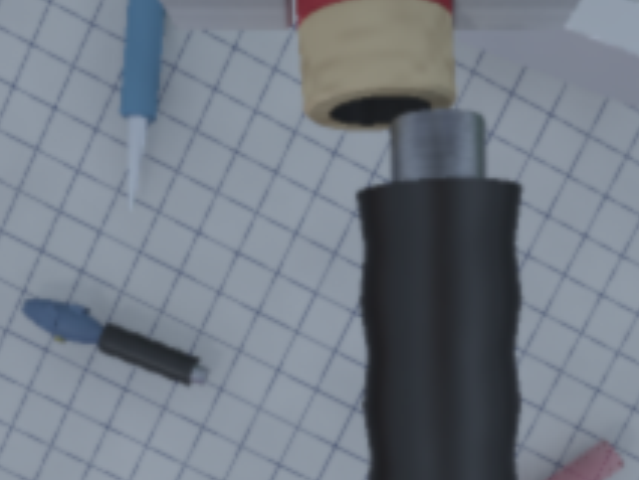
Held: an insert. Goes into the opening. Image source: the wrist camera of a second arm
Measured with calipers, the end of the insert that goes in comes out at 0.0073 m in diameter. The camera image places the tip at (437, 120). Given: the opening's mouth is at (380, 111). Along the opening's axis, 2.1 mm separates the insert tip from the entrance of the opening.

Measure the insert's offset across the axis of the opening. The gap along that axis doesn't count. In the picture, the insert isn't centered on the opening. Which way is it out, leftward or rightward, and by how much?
Rightward, 4 mm
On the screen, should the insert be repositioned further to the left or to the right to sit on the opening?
It should be repositioned further to the left.
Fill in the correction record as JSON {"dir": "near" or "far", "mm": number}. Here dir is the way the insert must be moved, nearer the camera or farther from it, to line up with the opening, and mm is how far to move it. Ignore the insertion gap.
{"dir": "far", "mm": 4}
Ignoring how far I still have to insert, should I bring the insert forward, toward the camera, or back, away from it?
I should bring it back.
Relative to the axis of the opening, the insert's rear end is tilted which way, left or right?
left
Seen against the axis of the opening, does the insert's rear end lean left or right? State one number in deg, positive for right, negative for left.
-2
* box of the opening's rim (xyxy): [328, 94, 431, 126]
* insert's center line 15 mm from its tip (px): (440, 322)
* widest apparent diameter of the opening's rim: 103 px
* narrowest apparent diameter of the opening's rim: 31 px
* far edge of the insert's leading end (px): (436, 131)
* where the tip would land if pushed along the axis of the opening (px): (435, 91)
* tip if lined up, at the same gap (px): (381, 138)
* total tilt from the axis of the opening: 3°
